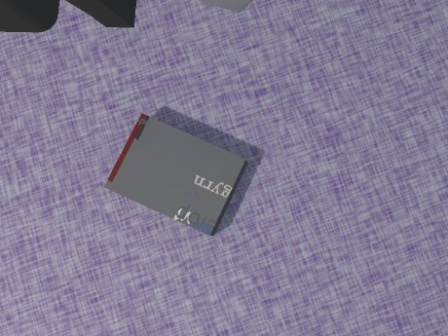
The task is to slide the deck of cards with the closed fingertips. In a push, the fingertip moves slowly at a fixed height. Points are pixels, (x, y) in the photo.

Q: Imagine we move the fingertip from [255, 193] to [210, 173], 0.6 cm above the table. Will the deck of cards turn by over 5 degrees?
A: Yes
